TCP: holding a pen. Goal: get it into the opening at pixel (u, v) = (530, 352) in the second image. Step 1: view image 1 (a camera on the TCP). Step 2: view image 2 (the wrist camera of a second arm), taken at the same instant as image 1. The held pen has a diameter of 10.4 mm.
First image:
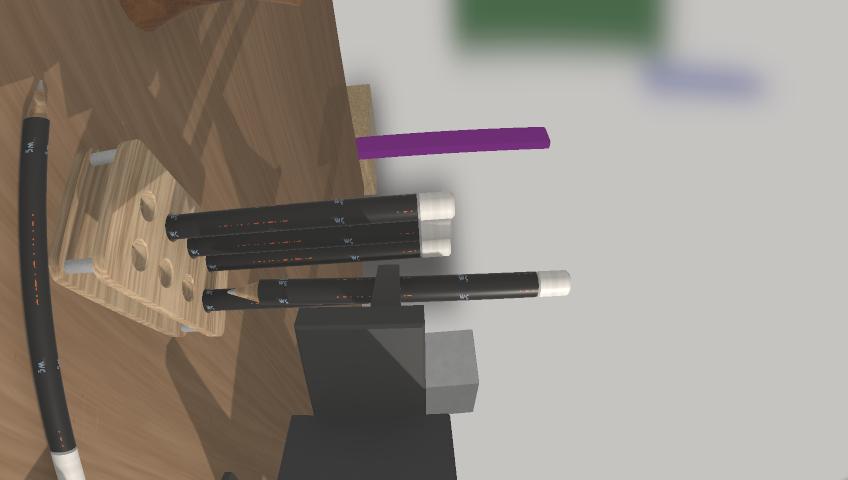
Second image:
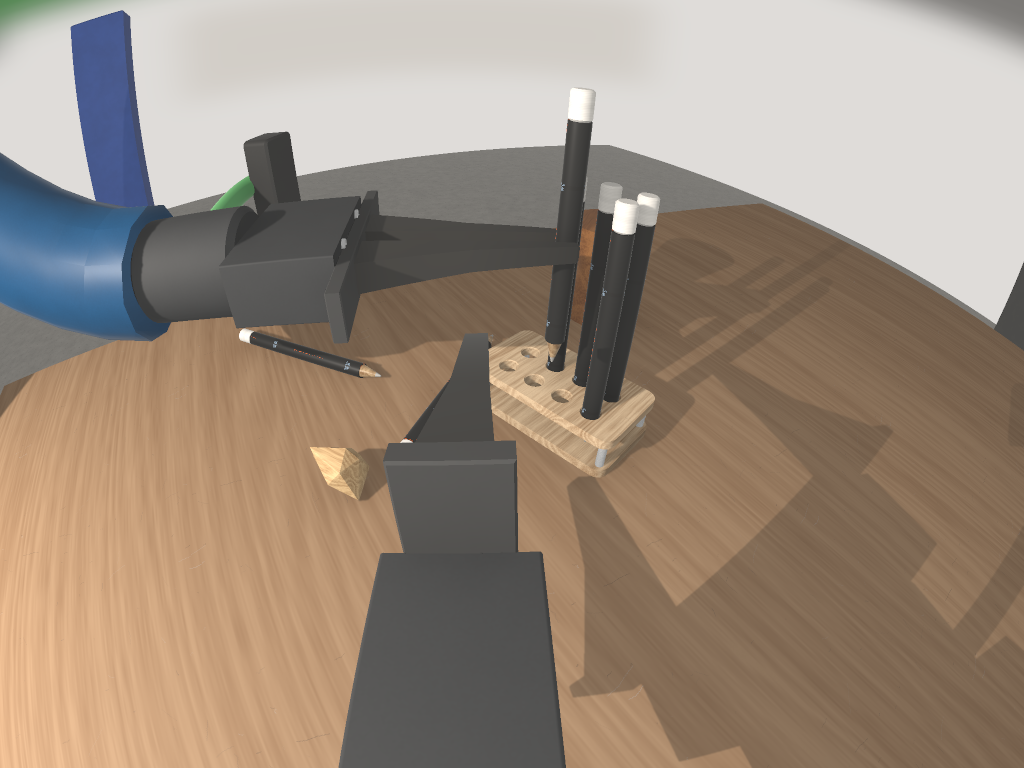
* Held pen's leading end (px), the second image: (551, 361)
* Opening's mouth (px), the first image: (148, 206)
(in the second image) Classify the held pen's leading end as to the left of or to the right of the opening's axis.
Right
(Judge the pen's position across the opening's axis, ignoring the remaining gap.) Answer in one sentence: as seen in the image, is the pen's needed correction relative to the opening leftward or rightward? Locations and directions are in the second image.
Its needed correction is leftward.
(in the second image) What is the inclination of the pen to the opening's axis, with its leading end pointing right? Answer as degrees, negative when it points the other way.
0
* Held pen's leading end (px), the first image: (228, 292)
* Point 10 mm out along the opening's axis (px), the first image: (169, 203)
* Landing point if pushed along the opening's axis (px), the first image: (180, 294)
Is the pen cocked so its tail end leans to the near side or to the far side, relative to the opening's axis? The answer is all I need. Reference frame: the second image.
Near side
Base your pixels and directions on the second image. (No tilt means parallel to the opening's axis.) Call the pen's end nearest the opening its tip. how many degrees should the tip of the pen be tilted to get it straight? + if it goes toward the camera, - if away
+3°
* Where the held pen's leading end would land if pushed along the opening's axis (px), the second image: (547, 394)
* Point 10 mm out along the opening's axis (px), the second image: (531, 339)
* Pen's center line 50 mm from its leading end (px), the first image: (345, 290)
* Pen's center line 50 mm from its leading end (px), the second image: (562, 279)
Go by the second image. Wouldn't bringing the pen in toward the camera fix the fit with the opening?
No
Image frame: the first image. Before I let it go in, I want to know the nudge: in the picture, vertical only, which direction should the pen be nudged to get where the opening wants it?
Up
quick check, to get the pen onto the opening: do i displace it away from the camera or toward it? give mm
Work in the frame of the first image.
toward the camera, 21.3 mm
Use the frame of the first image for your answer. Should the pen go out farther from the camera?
No
